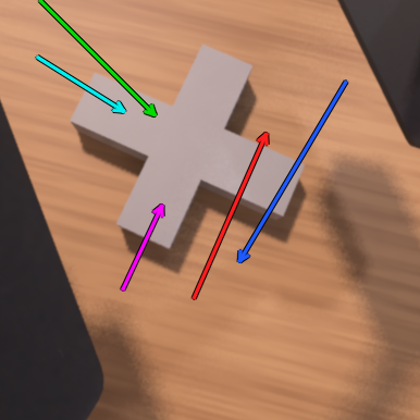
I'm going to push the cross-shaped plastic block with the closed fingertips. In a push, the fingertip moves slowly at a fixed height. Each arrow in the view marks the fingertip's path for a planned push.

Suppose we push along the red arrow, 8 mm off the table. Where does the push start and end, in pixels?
From (194, 297) to (266, 134)

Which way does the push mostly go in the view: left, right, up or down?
up

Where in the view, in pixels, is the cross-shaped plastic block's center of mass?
(186, 146)

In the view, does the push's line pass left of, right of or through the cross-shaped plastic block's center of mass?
Right of it

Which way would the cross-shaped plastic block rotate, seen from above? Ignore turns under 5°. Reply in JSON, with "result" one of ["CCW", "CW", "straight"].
{"result": "CCW"}
